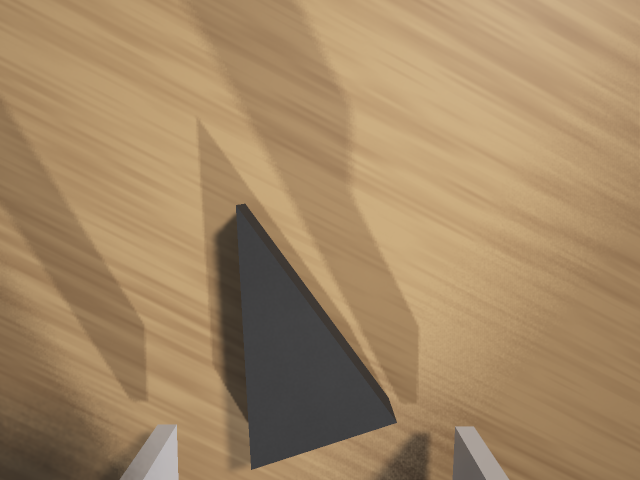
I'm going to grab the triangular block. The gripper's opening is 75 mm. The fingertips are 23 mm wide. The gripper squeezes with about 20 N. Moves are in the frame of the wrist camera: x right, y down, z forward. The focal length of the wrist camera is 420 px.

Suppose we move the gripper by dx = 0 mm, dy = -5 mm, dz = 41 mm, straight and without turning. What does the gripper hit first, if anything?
The table
